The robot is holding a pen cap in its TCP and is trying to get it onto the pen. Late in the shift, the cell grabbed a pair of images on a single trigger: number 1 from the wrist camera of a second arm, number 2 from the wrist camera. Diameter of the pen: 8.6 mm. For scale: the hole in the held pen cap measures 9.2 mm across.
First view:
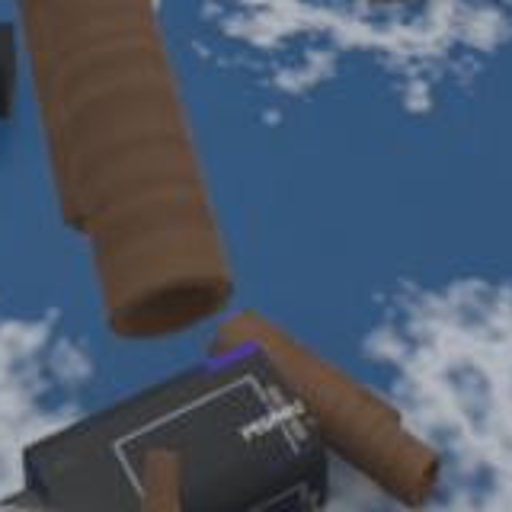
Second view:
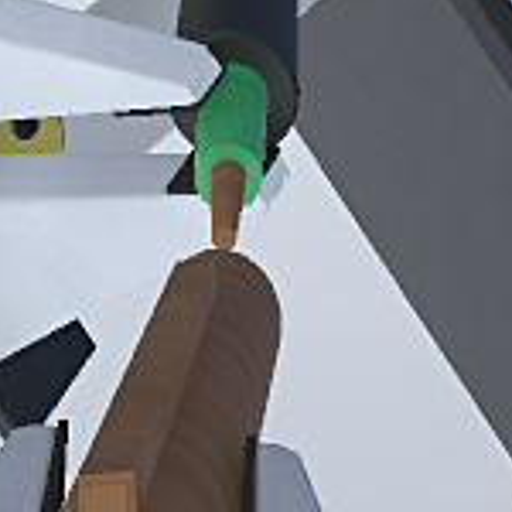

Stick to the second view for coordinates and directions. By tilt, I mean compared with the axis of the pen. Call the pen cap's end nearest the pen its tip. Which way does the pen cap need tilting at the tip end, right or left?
Left

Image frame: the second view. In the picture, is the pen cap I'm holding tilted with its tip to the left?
No

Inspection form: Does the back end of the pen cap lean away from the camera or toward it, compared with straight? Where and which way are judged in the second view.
The back end leans 19° toward the camera.

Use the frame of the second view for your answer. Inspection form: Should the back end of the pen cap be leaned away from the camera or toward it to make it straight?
The back end should be leaned 19° away from the camera.
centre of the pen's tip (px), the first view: (162, 452)
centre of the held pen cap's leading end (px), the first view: (172, 309)
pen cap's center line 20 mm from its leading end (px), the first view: (123, 116)
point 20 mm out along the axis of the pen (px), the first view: (176, 216)
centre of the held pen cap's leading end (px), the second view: (219, 320)
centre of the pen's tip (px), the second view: (224, 239)
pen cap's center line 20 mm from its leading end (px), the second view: (192, 404)
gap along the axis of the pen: 11.6 mm
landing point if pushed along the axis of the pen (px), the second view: (225, 240)
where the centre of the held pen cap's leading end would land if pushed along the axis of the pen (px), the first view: (164, 452)
